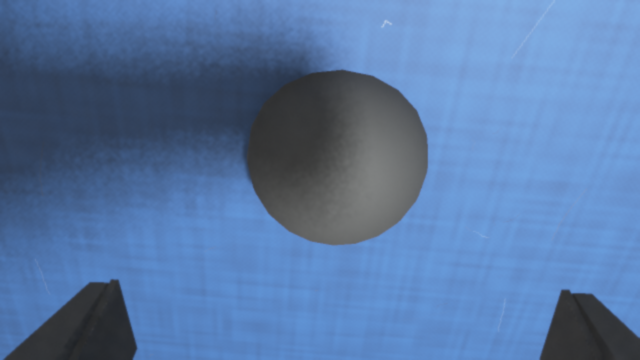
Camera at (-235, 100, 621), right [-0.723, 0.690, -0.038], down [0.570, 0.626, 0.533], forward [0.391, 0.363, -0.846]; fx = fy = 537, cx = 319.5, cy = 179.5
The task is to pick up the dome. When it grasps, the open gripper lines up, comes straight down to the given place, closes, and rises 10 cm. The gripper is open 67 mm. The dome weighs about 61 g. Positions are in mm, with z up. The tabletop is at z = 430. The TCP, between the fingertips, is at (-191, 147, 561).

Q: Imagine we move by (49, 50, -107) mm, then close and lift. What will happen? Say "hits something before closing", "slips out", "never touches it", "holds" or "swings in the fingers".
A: slips out

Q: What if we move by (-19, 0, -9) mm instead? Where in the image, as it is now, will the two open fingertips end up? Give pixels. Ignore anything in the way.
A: (215, 219) and (637, 227)
